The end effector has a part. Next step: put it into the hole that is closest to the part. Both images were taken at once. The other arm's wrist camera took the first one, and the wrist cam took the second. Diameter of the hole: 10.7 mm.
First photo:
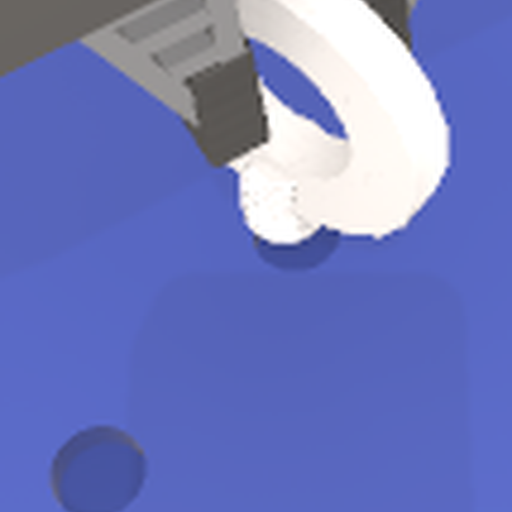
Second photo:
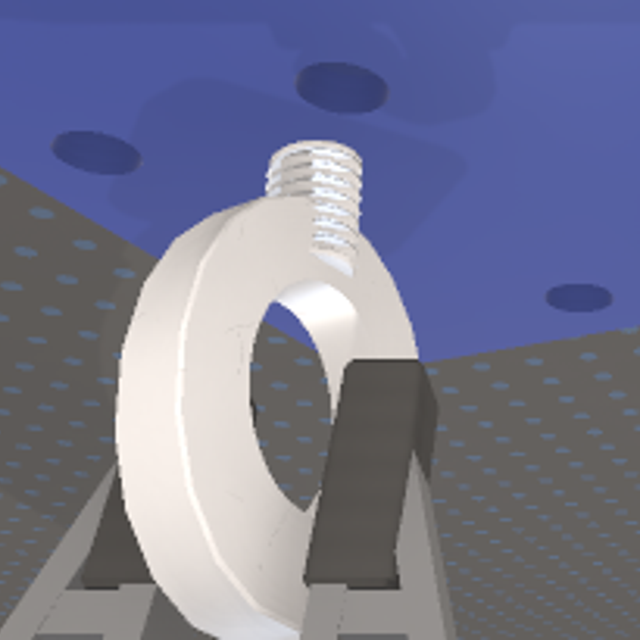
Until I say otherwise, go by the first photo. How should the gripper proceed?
Swing the part's tail end 7° left and 2° toward the camera, pivoting on its tip. Move the part 1 mm right and 1 mm away from the camera. Then push it straight in.
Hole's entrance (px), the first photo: (296, 230)
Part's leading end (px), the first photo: (284, 207)
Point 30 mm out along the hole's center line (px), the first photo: (274, 106)
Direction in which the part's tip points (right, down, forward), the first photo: [-0.11, 0.60, 0.79]
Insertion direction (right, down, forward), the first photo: [0.00, 0.55, 0.84]
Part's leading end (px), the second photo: (316, 162)
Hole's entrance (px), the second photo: (342, 88)
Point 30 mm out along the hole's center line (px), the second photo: (280, 359)
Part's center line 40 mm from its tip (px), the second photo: (276, 594)
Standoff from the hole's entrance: 9 mm
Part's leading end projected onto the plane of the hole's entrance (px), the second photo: (332, 92)
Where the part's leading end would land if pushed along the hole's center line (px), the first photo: (291, 240)
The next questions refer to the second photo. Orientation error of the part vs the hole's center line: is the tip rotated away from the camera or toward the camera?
Away
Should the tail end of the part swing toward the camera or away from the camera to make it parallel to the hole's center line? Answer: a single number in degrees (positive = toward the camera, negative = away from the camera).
-2
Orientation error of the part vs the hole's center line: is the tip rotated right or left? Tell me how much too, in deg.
Left, 7°
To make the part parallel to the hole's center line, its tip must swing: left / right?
Right
